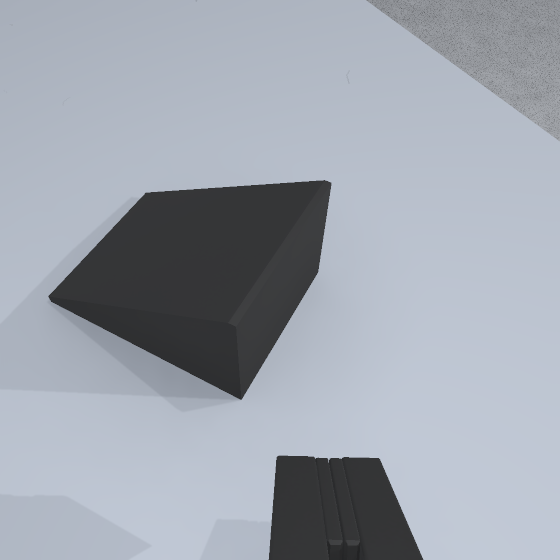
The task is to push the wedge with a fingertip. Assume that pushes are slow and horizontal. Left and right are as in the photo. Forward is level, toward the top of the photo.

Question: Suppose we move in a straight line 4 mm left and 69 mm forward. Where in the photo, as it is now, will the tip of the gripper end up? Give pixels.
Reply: [299, 225]

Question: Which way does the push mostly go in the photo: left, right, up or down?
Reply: up

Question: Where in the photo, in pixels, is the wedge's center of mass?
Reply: [211, 273]

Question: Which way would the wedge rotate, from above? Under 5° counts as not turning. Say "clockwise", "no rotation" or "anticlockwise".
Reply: anticlockwise

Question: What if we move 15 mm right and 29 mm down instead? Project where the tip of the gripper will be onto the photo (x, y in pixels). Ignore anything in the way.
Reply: [375, 523]

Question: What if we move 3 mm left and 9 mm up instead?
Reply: [312, 480]

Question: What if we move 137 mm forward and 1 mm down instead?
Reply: [306, 80]
